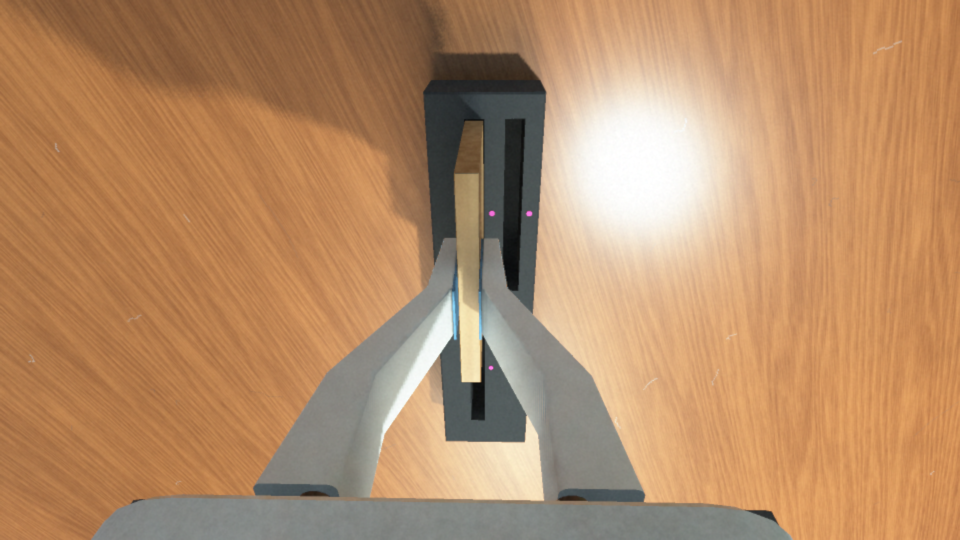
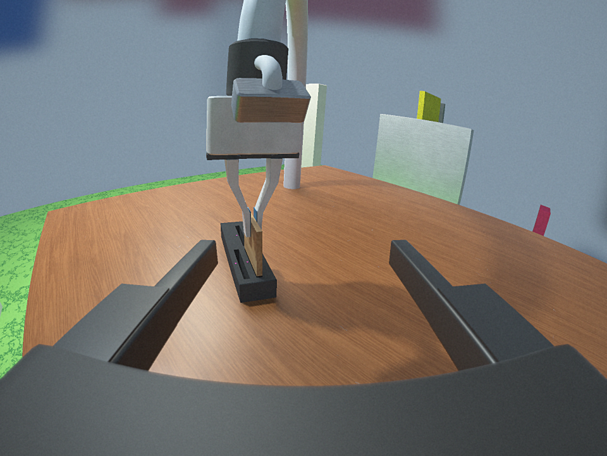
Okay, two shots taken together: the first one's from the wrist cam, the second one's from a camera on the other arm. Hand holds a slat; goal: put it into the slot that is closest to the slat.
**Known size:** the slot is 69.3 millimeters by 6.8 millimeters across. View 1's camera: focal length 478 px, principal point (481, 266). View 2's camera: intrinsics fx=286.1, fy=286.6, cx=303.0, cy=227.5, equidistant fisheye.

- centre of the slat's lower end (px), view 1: (475, 214)
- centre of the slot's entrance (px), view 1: (475, 213)
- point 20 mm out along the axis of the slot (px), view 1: (473, 237)
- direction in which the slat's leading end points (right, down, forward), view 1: [0.02, -0.51, 0.86]
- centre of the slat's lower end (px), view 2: (252, 260)
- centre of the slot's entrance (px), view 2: (252, 261)
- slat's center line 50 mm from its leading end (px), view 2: (252, 220)
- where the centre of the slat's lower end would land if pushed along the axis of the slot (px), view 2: (252, 261)
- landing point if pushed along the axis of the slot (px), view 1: (475, 212)
